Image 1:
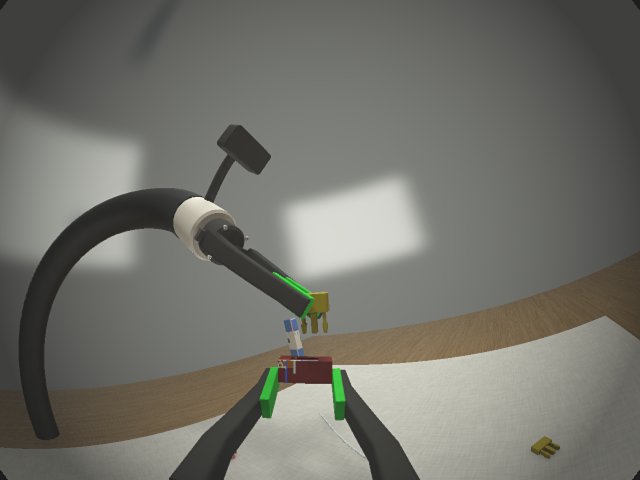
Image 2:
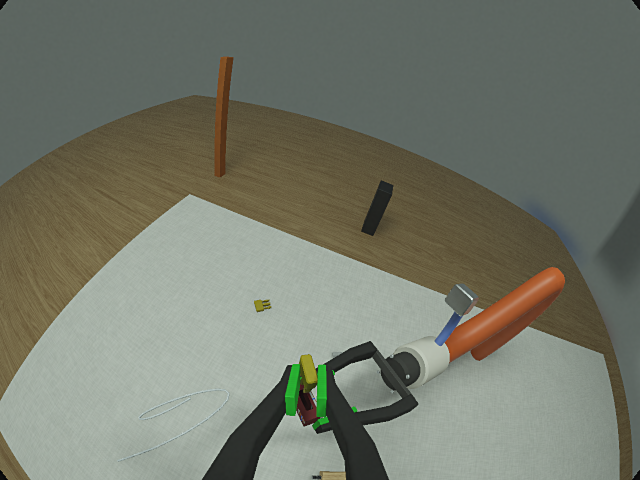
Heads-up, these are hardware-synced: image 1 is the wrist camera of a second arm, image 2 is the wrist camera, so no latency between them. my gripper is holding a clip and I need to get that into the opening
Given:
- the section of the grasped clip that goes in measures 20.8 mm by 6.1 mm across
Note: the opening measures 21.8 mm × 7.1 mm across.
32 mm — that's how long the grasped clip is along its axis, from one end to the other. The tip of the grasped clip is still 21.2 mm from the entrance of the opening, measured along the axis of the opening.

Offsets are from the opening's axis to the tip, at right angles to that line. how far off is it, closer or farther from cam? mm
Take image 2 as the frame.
farther, 7.6 mm
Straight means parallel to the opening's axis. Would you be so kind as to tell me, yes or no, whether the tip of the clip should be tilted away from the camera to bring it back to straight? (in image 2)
No
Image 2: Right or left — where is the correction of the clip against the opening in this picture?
Right
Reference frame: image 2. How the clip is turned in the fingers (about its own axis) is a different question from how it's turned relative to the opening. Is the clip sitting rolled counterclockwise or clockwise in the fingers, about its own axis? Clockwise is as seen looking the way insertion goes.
Counterclockwise
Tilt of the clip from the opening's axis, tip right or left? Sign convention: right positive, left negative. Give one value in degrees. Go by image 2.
-4
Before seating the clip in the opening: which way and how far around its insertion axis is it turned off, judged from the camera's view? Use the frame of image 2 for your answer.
clockwise 9°
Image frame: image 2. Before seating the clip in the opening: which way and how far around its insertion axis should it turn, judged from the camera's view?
counterclockwise 9°
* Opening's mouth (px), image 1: (304, 358)
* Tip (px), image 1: (315, 332)
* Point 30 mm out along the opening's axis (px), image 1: (305, 321)
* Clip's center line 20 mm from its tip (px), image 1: (313, 307)
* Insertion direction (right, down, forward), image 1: [-0.01, 0.97, -0.26]
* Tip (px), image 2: (304, 382)
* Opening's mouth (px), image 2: (305, 399)
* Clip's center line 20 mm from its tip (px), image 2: (307, 374)
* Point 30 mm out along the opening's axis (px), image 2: (307, 387)
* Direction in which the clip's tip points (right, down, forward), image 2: [-0.17, 0.81, 0.56]
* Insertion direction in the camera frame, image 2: [-0.10, 0.85, 0.52]
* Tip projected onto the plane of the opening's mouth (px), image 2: (303, 392)
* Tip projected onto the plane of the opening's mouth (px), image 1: (315, 359)
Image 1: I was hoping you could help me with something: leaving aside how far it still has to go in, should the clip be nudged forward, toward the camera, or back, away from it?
back
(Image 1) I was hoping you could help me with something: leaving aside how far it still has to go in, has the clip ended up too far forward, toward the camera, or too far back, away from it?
forward
